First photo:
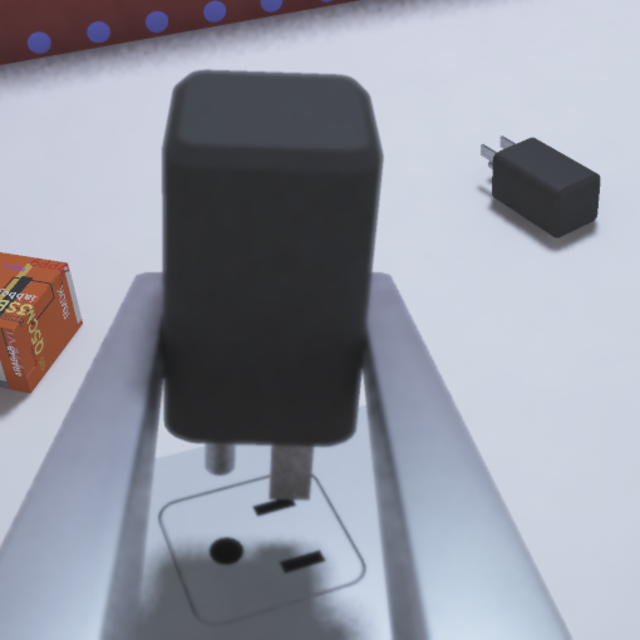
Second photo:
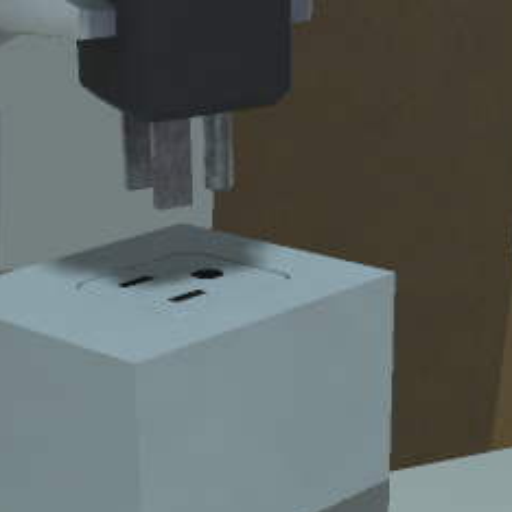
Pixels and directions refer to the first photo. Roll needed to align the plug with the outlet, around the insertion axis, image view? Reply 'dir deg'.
ccw 20.8

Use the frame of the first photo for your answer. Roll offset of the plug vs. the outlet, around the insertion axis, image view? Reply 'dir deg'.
cw 20.8

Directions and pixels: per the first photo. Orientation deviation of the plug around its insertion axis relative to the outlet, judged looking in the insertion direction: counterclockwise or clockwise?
clockwise

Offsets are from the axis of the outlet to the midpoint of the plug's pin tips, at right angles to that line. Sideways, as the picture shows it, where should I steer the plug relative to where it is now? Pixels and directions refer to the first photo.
Further right

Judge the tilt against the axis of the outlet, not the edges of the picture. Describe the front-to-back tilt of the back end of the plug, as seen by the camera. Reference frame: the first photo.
Leaning away from the camera

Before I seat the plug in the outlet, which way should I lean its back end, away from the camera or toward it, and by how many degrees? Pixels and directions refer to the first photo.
Toward the camera, by 2.6 degrees.

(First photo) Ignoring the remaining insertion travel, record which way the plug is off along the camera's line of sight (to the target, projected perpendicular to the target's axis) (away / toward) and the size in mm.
Away, 1.1 mm

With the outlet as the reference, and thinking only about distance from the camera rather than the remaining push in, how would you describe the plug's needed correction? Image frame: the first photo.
Closer to the camera
